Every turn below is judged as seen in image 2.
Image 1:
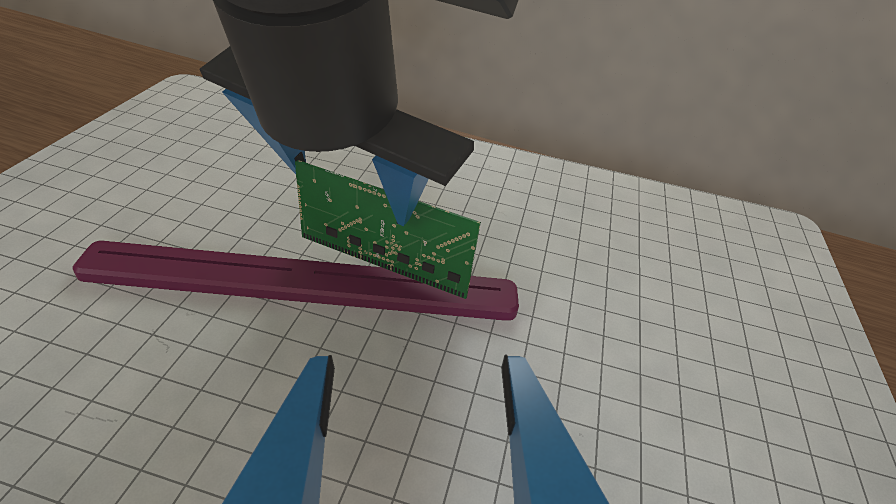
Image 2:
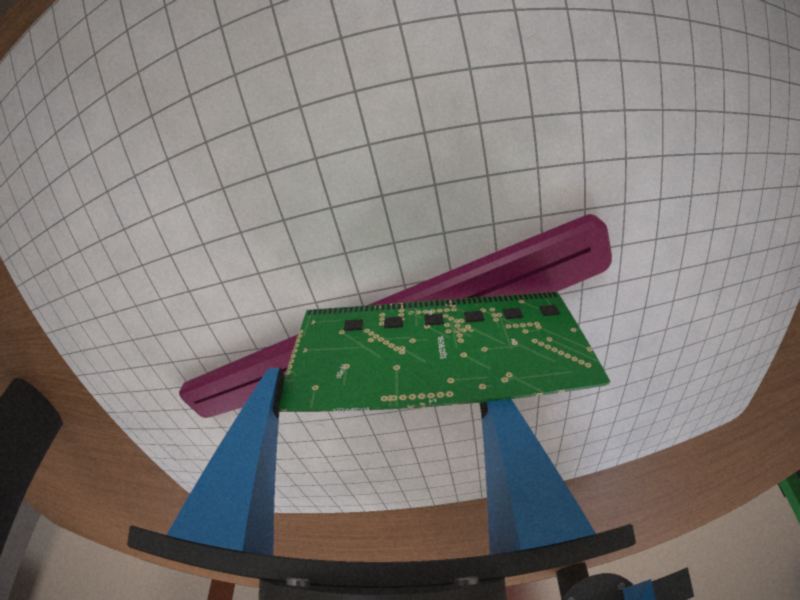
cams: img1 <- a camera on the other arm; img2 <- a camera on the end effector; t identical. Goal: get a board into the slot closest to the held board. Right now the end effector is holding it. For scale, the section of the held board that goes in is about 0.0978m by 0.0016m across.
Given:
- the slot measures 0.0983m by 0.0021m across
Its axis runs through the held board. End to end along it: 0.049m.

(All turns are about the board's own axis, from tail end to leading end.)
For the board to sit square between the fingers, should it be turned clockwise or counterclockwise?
clockwise

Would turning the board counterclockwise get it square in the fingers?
no
